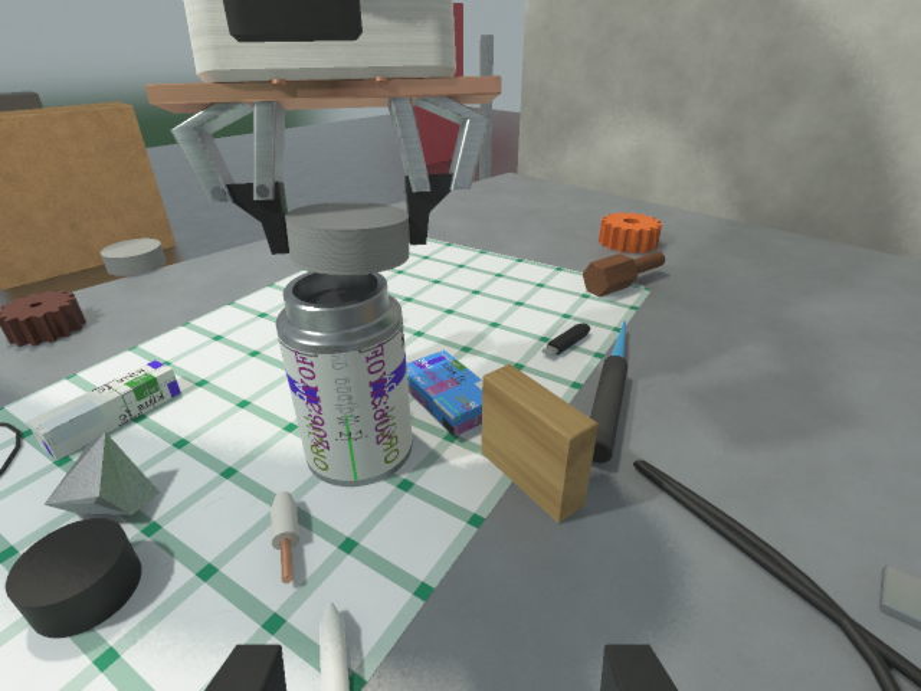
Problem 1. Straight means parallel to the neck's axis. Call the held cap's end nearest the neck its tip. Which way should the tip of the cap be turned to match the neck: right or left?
Right
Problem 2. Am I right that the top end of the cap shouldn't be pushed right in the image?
Yes
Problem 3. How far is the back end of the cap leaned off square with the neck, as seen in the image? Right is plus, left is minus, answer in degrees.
4°
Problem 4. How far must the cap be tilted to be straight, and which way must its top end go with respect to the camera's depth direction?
4 degrees, top end toward the camera
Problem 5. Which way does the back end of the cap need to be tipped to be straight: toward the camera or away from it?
The back end needs to be tipped toward the camera.
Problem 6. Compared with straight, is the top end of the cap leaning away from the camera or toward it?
Away
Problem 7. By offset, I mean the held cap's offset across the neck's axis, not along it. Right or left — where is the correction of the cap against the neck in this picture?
Left
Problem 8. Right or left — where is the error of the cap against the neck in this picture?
Right
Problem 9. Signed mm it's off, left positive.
-7.5 mm
